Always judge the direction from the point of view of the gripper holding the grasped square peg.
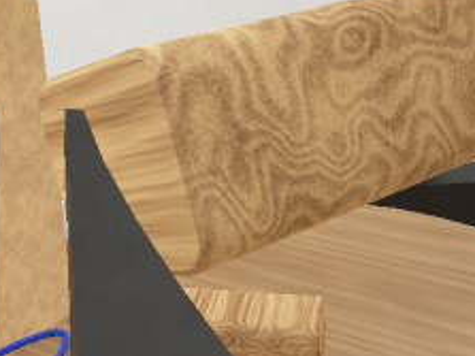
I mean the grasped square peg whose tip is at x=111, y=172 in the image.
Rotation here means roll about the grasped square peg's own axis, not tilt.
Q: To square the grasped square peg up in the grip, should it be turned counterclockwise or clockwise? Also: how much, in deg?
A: 20° counterclockwise

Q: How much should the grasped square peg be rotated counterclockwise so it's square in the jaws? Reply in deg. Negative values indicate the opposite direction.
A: +20
